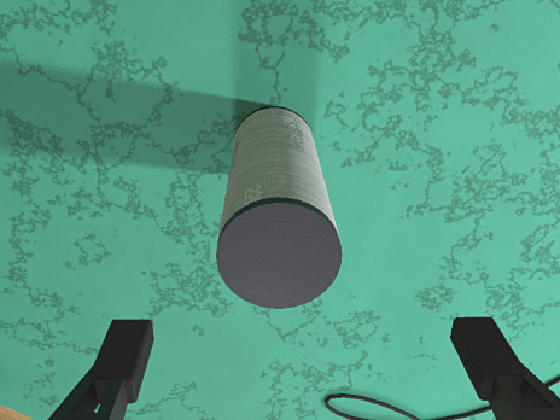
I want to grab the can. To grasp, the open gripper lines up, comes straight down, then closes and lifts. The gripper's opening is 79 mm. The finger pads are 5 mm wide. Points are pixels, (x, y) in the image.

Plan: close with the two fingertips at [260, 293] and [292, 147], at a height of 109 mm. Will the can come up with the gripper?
Yes.
